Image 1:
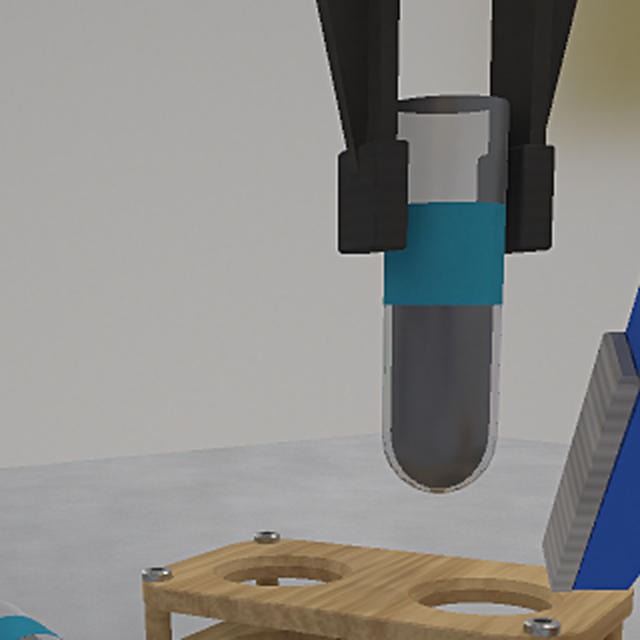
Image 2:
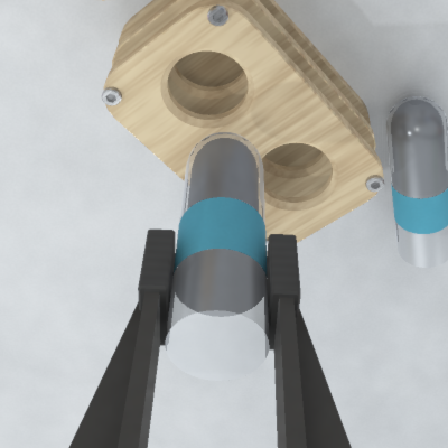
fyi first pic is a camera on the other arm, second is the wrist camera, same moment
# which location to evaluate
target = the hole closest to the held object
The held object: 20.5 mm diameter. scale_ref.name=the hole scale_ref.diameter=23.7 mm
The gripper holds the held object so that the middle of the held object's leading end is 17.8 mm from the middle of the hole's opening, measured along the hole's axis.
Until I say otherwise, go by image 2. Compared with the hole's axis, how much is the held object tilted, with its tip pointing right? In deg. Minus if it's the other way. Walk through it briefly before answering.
Tip at [225, 148]
50 mm back along its center line: [219, 285]
If it were straight, that would be at [219, 286]
The difference has a component of 0.1 px right
At about 4.63 px/mm, that's 0.1 / 4.63 = 0.0 mm
Its rear end leans asin(0.0 / 50) = 0° that way
=> 0

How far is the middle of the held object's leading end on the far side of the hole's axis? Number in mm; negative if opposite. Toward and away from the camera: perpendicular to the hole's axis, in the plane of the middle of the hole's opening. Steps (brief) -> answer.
Image 2: tip at [225, 148], hole at [207, 89]
Image 1: tip at [437, 491], hole at [484, 595]
Let g be the gap along the axis, d the offset away from image 2's camera, and s the offset to the right in image 2
s ≈ 6.2 mm
In image 2 it looks 15.6 mm out along the axis: 0.53 g + 0.85 d - 0.02 s = 15.6
In image 1 it looks 18.3 mm out along the axis: 0.97 g + 0.22 d - 0.11 s = 18.3
Solving: g = 17.9 mm, d = 7.3 mm
=> 7.3
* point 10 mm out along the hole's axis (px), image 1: [486, 540]
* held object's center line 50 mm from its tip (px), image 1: [445, 203]
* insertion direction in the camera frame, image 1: [0.01, 0.98, 0.20]
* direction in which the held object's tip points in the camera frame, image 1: [0.01, 0.98, 0.20]
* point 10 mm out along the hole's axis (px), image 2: [205, 108]
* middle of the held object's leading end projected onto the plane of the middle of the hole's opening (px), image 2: [227, 112]
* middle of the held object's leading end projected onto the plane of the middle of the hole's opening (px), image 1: [435, 588]
